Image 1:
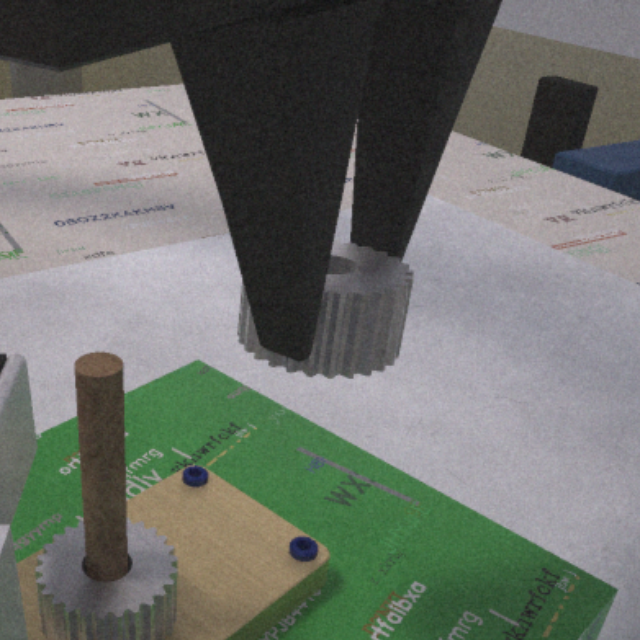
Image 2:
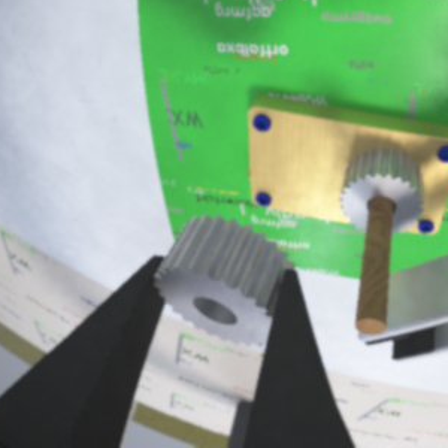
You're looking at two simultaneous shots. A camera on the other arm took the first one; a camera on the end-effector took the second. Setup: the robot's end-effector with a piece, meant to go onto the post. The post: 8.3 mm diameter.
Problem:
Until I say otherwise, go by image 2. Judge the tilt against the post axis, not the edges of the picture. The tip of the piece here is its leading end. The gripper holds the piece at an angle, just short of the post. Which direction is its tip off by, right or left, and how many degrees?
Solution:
Right, 4 degrees

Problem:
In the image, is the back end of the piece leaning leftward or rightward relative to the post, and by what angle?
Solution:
Leftward, 4°
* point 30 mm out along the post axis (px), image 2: (362, 434)
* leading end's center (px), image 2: (238, 259)

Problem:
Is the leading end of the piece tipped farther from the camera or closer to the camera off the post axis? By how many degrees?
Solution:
3 deg closer

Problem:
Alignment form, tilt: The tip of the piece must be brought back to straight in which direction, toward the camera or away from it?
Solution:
The tip must be brought back 3° away from the camera.
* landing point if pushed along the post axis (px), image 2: (239, 255)
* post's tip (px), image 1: (98, 364)
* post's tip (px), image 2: (370, 327)
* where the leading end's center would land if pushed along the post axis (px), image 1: (316, 348)
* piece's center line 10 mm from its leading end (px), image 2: (222, 294)
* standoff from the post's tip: 1.3 mm
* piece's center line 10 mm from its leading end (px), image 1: (325, 289)
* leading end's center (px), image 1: (317, 342)

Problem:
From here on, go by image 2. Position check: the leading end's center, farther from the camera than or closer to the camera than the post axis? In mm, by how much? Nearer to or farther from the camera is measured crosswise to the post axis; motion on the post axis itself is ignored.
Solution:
17.8 mm closer

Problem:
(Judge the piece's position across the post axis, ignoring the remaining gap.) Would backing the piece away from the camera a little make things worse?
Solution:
No

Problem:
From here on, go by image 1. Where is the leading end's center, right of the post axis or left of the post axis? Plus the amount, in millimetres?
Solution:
37.7 mm right
